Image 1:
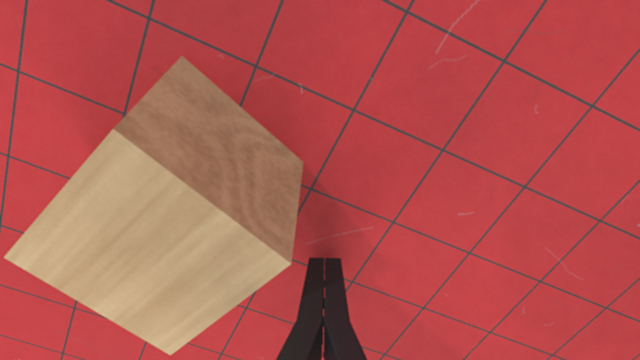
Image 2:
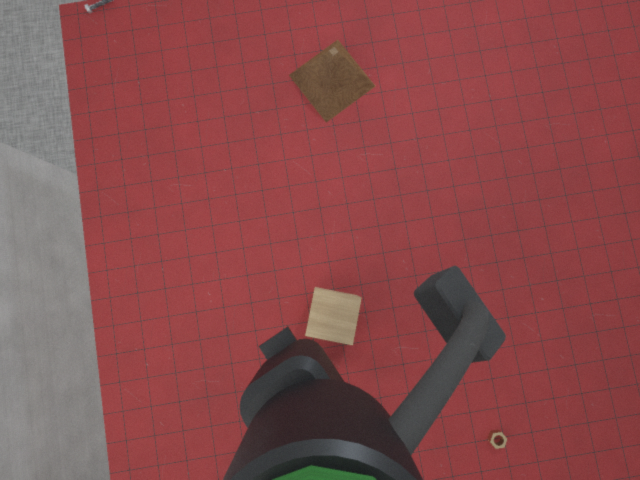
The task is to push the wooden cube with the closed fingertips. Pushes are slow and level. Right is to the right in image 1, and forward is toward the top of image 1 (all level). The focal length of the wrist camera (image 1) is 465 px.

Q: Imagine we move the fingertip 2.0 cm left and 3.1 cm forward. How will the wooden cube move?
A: It slides, and turns counterclockwise by about 15° (seen from above).

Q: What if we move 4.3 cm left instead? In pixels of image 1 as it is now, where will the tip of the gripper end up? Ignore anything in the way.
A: (175, 273)

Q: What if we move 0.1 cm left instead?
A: (321, 276)

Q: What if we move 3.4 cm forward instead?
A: (325, 176)

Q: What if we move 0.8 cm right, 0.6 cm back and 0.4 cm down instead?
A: (352, 284)
